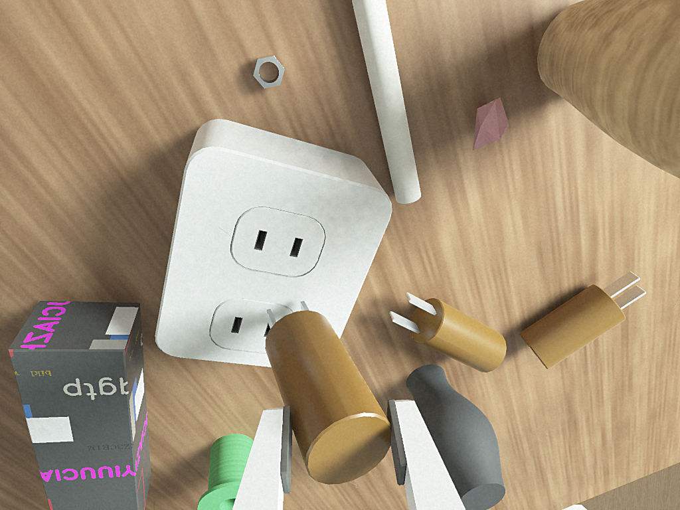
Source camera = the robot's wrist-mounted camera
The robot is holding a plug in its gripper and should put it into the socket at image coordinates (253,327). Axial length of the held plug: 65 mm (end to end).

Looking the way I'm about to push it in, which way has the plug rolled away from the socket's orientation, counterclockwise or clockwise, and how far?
Counterclockwise, 20°.
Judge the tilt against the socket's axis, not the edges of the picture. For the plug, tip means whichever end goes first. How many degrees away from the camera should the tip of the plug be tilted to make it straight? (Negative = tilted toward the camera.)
-4°
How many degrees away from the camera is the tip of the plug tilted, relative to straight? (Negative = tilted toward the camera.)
4°
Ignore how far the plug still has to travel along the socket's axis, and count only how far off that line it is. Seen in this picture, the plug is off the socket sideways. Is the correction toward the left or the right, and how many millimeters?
Toward the left, 12.6 mm
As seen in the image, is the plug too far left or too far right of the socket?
Too far right
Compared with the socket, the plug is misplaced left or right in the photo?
Right
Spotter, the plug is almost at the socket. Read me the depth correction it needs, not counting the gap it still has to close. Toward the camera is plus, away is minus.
-9.0 mm
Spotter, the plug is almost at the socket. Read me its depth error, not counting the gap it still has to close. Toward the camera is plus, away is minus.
+9.0 mm
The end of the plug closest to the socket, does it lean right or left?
It leans left.
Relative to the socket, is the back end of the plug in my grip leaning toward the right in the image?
Yes
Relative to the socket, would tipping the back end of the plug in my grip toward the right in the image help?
No
